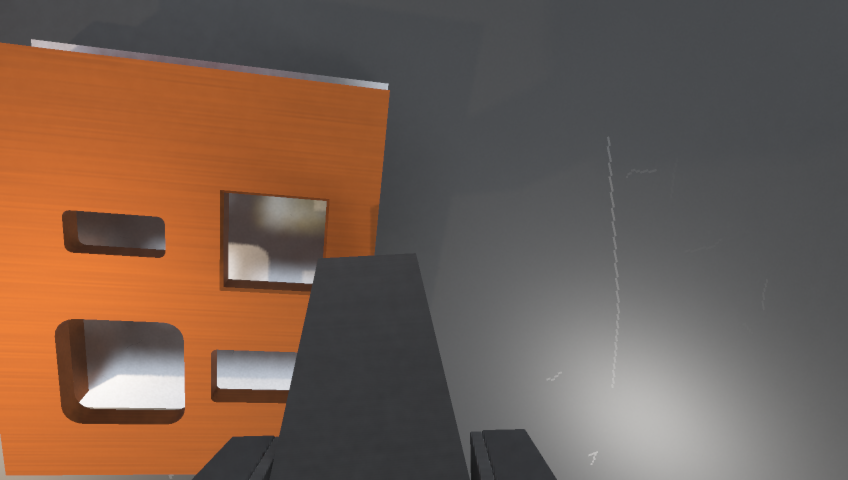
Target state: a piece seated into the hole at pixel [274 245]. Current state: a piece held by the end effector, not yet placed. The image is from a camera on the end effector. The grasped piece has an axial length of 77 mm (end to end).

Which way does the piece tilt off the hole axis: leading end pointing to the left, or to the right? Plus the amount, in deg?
2° right
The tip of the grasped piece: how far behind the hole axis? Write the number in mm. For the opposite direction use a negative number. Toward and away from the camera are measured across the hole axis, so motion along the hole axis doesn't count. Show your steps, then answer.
Leading end at (370, 297), hole at (274, 245)
Gap along the axis ≈ 16.5 mm
Pushed straight in, it lands at (366, 272)
Its miss has a component of 15.8 px away from the viewer
Scale that way ≈ 3.97 px/mm
Offset = 15.8 / 3.97 = 4.0 mm
Answer: 4.0
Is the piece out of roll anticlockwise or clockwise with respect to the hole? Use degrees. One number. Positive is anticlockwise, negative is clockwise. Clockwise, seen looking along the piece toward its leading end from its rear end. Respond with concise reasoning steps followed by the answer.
Across its leading end, its midline runs from (325, 300) to (414, 295)
Matched to the hole, that would run from (325, 294) to (413, 300)
So it's rolled about 8° anticlockwise
Answer: 8
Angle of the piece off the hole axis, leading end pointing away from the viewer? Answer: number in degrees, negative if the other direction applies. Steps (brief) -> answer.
Leading end at (370, 297)
30 mm back along its center line: (371, 385)
If it were straight, that would be at (379, 370)
The difference has a component of 16.3 px away from the viewer
At about 5.63 px/mm, that's 16.3 / 5.63 = 2.9 mm
Its rear end leans asin(2.9 / 30) = 6° that way, so its leading end points toward the viewer
Answer: -6
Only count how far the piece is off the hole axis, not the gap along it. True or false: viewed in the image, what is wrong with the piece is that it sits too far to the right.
True
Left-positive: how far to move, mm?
22.4 mm
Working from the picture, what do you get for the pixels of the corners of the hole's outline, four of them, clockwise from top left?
(223, 193), (326, 201), (320, 293), (222, 288)
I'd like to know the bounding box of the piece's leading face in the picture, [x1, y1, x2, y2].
[321, 254, 415, 338]
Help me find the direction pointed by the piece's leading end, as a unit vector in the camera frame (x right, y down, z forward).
[-0.10, -0.38, 0.92]
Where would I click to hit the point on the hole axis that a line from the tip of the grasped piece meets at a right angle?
(263, 268)
